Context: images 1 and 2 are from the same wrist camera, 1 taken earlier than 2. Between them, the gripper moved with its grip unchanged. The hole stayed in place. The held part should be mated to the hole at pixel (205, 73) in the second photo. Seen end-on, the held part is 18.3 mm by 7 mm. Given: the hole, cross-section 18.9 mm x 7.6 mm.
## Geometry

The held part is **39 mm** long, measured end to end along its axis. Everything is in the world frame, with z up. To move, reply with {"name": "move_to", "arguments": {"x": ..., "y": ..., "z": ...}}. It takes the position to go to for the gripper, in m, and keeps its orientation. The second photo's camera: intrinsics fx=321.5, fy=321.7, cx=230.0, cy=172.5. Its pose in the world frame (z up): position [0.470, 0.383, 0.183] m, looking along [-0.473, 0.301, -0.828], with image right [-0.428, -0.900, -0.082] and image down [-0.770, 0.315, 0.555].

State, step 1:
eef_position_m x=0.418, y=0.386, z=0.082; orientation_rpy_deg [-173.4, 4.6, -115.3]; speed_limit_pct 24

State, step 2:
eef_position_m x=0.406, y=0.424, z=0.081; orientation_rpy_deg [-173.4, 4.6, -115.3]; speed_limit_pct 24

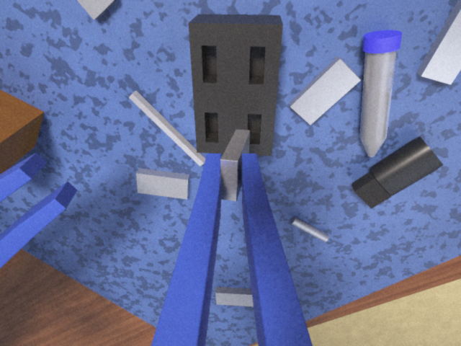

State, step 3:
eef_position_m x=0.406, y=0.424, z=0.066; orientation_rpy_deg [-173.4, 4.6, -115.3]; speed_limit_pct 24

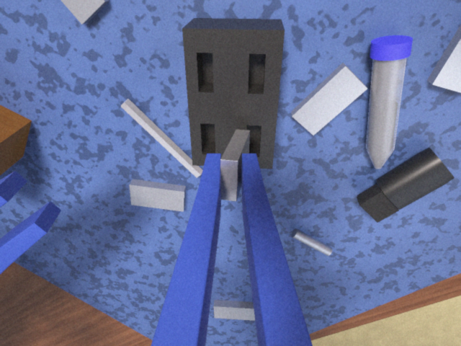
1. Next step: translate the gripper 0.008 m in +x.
{"name": "move_to", "arguments": {"x": 0.414, "y": 0.424, "z": 0.066}}
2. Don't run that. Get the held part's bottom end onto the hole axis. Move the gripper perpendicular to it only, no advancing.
{"name": "move_to", "arguments": {"x": 0.445, "y": 0.426, "z": 0.066}}
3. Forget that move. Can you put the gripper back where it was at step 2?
{"name": "move_to", "arguments": {"x": 0.406, "y": 0.424, "z": 0.081}}
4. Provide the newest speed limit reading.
24%
